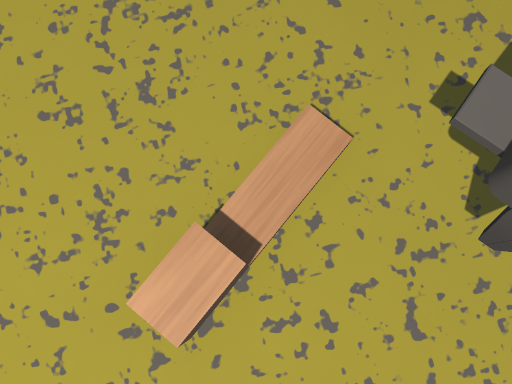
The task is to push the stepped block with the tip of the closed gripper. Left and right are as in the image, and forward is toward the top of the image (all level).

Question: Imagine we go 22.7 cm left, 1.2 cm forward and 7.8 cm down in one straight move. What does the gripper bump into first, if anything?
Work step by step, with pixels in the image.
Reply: Path of the gripper's tip: [487, 240] to [71, 231]
Height above the table: 8.0 cm to 0.2 cm
After 14.1 cm, a finger hits the stepped block at [198, 224].
Answer: The stepped block
